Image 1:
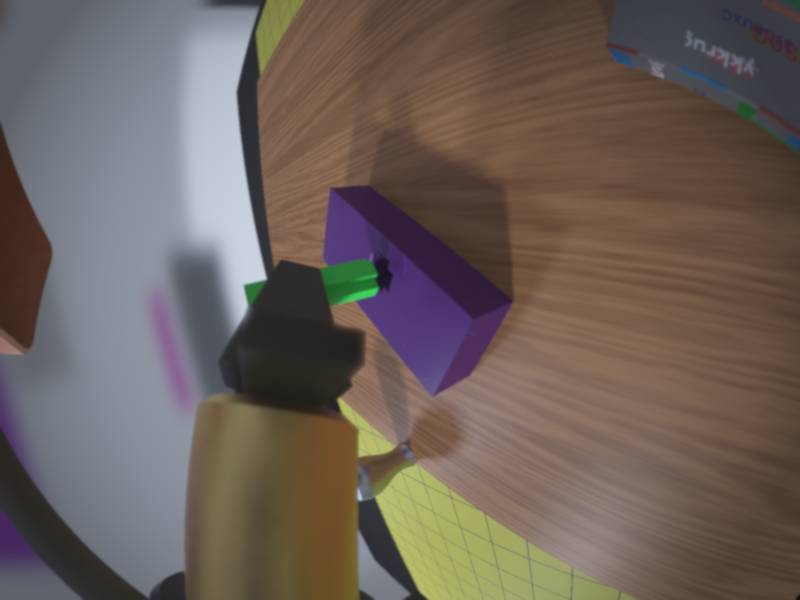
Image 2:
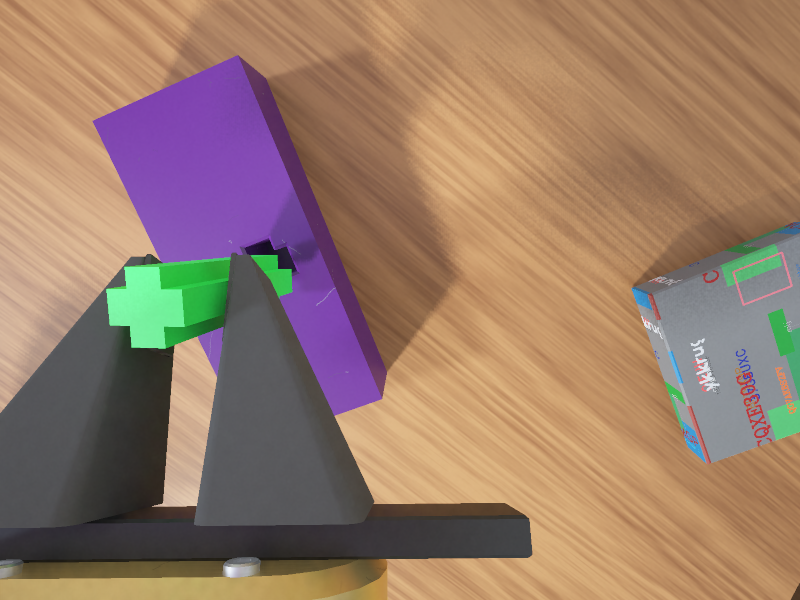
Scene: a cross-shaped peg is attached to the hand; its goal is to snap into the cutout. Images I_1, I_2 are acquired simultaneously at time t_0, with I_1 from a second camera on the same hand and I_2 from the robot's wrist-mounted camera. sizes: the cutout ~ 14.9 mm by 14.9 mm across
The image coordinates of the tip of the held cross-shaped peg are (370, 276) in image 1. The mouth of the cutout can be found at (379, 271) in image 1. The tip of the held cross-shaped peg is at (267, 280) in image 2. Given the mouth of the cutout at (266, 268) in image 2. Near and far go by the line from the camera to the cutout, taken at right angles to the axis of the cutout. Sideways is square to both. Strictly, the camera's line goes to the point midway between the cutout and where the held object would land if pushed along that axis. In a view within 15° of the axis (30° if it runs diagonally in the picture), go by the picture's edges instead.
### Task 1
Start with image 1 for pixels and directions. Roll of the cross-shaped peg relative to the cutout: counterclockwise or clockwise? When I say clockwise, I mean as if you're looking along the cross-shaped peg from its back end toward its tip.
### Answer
Clockwise
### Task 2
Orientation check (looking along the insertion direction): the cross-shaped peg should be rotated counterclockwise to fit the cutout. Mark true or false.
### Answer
True
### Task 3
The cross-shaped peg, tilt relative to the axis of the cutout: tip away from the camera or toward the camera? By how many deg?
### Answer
Toward, 7 degrees
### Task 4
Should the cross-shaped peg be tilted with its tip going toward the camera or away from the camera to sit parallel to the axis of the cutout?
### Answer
Away
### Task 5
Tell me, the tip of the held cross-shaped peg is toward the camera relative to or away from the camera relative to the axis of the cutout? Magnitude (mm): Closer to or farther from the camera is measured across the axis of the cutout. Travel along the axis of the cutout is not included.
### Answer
Toward, 3.0 mm
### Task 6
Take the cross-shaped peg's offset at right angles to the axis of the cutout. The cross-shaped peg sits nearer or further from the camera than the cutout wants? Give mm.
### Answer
Nearer, 3.0 mm.
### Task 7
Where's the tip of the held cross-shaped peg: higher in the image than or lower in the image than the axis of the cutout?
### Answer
Lower
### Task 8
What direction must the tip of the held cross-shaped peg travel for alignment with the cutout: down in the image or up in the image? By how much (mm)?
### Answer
Up, 1.1 mm
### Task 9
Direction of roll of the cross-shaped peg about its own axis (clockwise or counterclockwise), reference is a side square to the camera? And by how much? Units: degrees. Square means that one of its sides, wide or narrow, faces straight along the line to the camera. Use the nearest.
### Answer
Counterclockwise, 27 degrees
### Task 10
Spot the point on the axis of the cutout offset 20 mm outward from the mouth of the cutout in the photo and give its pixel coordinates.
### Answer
(335, 282)
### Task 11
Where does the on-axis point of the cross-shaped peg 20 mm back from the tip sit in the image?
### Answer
(321, 288)
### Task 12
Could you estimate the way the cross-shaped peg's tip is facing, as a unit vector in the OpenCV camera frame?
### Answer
[0.87, -0.22, 0.45]
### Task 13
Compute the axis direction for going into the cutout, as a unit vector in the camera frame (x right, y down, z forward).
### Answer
[0.80, -0.23, 0.55]
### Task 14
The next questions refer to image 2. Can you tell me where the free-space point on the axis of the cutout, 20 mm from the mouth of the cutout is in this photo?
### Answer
(239, 279)
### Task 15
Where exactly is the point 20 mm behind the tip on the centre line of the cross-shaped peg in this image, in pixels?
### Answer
(229, 288)
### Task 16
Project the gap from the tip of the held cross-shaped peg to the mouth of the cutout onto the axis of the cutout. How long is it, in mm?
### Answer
6.5 mm
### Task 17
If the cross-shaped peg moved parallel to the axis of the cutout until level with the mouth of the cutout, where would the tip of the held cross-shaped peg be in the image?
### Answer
(274, 276)
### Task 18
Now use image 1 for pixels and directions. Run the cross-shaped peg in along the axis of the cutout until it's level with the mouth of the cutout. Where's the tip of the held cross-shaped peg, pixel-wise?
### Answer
(383, 273)
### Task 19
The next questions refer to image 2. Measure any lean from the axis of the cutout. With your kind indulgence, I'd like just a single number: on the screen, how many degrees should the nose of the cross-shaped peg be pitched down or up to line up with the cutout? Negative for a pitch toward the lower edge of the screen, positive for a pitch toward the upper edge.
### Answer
+6°
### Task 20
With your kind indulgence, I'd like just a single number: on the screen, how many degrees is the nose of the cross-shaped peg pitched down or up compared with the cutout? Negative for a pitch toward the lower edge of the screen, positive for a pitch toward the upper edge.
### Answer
-6°
